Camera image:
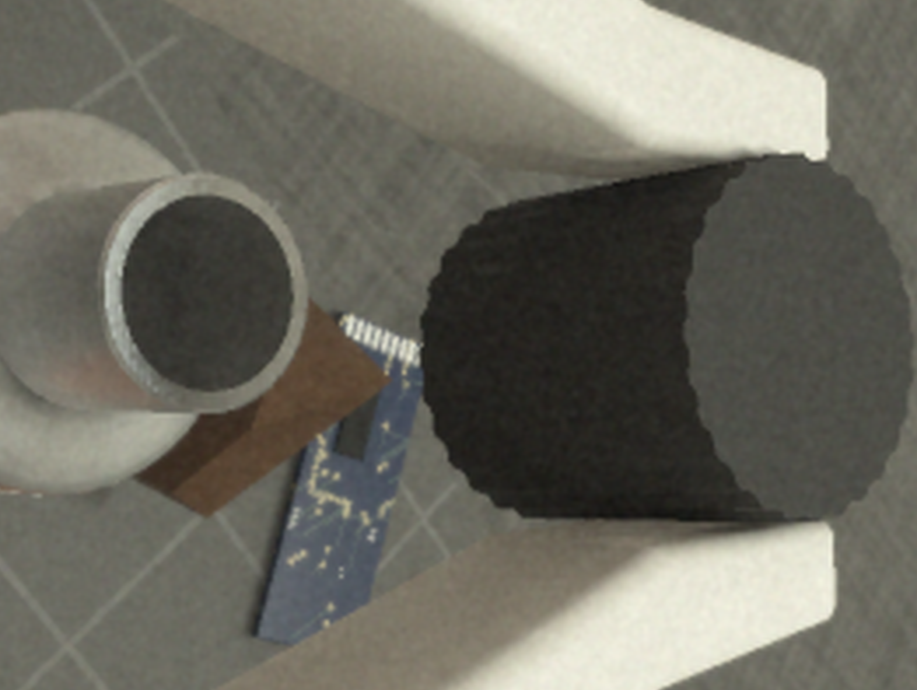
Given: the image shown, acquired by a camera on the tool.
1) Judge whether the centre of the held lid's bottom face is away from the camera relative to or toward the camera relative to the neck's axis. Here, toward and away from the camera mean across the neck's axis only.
Away
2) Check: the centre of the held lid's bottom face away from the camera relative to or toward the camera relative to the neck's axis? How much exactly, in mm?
Away, 16 mm
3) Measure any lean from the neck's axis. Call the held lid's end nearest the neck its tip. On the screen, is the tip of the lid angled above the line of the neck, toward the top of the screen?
No
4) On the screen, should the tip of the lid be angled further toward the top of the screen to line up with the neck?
Yes
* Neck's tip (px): [210, 293]
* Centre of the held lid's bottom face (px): [544, 359]
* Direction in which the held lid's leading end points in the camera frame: [-0.74, 0.06, 0.67]
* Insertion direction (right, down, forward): [-0.76, 0.01, 0.65]
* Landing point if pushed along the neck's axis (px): [357, 360]
